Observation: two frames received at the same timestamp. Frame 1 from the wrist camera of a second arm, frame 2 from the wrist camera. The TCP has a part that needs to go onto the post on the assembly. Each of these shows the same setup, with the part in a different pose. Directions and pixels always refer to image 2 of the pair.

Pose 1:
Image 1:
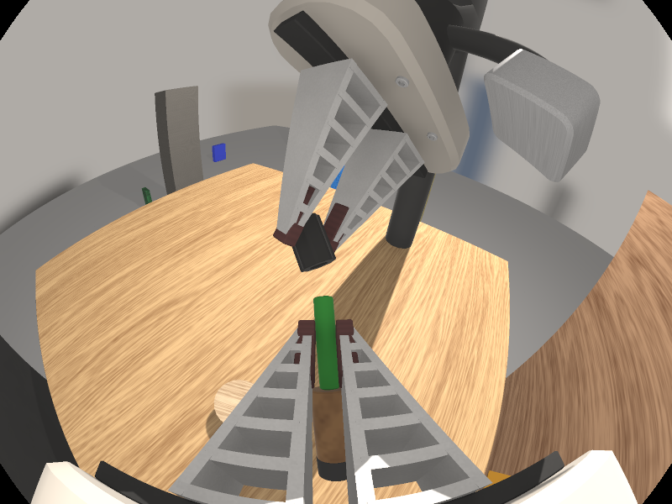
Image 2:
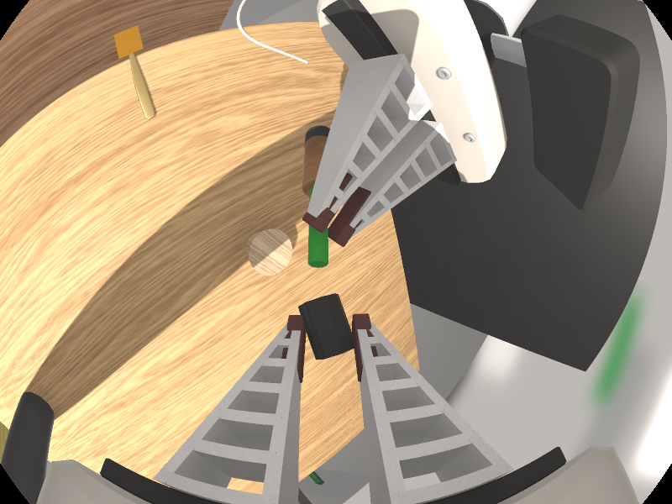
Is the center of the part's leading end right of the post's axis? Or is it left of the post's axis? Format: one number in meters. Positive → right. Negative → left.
-0.0001
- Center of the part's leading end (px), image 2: [318, 300]
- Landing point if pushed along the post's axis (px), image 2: [318, 265]
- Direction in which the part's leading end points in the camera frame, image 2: [-0.33, -0.91, 0.26]
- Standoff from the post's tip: 0.0133 m

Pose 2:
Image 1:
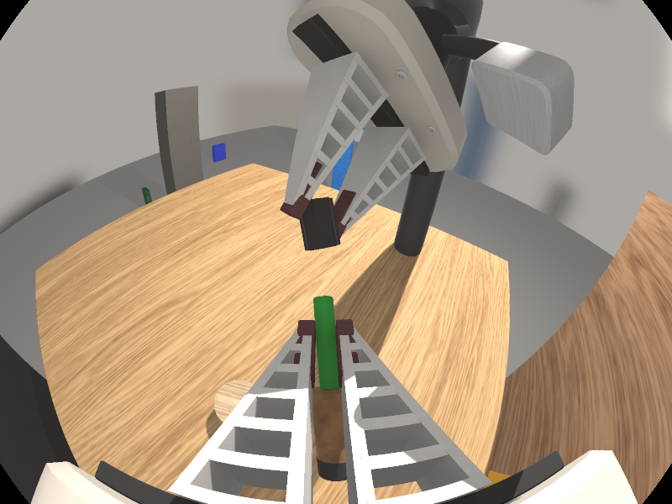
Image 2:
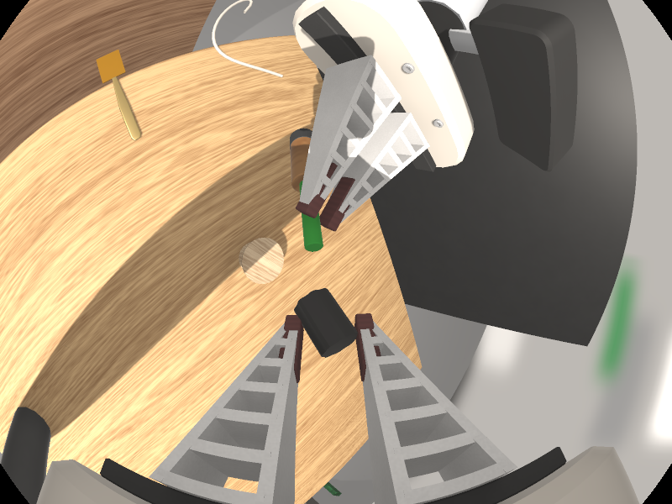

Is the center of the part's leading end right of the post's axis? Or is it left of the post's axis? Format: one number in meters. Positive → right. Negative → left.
-0.0031
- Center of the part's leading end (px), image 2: [312, 301]
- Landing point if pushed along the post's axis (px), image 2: [306, 249]
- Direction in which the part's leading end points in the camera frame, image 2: [-0.53, -0.68, 0.52]
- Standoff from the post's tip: 0.0219 m

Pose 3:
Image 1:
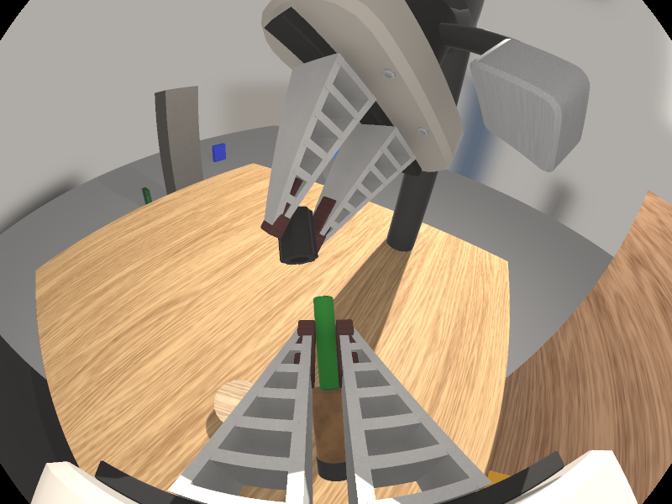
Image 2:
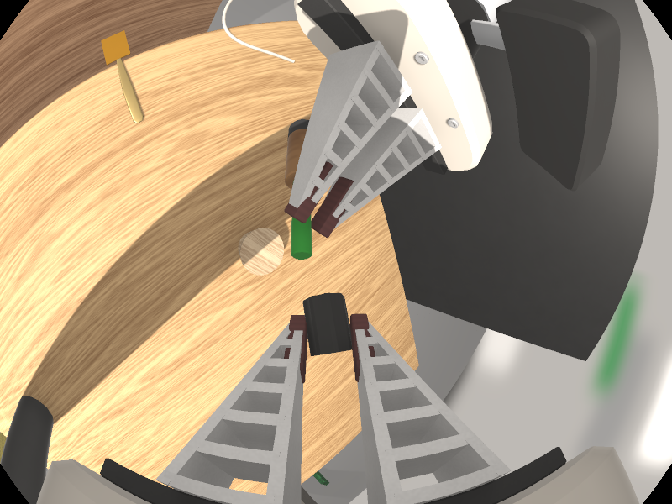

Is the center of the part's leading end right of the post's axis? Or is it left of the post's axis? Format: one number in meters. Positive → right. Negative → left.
0.0075
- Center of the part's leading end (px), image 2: [323, 298]
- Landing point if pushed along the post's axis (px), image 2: [321, 260]
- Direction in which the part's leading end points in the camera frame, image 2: [-0.17, -0.90, 0.40]
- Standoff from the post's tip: 0.0152 m
